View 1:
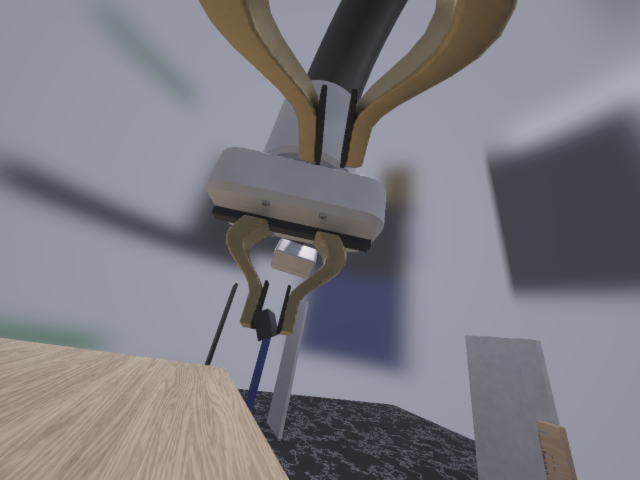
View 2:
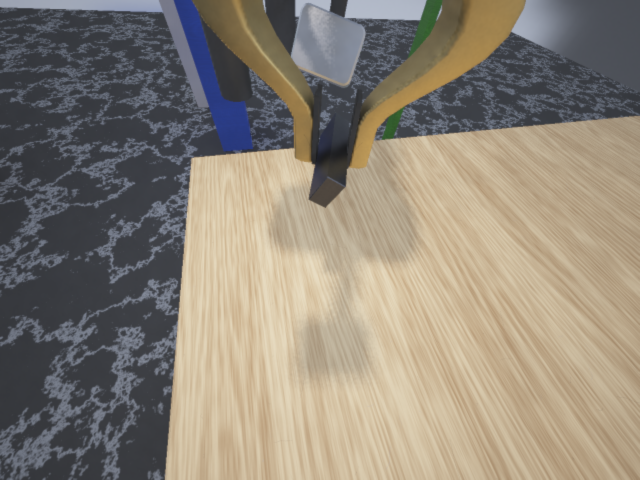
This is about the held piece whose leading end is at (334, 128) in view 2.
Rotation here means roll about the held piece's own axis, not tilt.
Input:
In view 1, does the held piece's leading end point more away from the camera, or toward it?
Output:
toward

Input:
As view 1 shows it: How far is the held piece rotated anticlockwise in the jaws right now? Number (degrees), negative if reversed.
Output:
26.9
